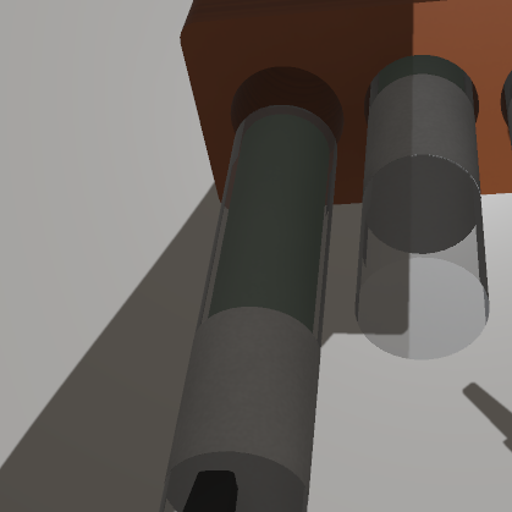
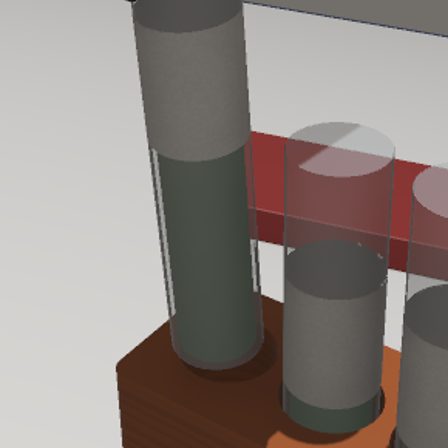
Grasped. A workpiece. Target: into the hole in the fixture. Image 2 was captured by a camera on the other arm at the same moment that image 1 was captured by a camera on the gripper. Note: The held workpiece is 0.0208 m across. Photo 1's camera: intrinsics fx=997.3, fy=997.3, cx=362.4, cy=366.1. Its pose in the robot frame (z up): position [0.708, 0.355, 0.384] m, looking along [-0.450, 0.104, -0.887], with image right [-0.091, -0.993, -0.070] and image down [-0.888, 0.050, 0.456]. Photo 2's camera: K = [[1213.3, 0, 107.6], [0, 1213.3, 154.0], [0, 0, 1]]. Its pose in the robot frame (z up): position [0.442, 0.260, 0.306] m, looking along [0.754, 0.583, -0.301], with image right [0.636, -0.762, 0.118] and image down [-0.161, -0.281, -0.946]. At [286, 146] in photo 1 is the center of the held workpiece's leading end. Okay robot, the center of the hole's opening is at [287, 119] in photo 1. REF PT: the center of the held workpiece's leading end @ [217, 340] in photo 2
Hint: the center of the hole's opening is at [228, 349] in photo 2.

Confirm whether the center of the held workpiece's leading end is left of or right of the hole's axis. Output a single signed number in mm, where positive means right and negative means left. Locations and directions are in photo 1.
1
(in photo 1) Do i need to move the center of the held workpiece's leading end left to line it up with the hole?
Yes
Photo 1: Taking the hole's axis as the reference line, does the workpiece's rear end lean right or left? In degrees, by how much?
Right, 1.3°
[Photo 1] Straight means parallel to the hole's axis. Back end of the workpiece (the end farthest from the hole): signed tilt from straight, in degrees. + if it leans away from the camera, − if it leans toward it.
4.2°
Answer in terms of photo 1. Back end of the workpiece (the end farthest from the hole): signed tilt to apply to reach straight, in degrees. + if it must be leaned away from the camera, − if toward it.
-4.2°
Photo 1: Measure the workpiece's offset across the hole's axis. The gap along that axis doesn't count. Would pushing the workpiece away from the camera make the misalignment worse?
Yes
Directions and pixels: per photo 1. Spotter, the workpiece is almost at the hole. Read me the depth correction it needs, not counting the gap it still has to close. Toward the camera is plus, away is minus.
+3 mm
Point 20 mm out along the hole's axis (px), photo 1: [277, 173]
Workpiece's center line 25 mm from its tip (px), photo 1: [274, 226]
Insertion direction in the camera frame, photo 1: [0.04, -0.69, 0.72]
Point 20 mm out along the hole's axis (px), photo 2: [226, 278]
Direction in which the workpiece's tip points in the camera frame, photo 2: [0.12, 0.83, 0.55]
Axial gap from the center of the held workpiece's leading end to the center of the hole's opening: 5 mm
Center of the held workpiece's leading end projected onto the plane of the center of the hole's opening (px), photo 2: [218, 356]
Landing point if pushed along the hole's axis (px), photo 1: [288, 134]
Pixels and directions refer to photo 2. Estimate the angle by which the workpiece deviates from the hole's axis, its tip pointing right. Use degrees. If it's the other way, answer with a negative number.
2.7
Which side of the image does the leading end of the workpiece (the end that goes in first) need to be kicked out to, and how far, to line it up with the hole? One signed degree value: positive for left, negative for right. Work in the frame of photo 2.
2.7°
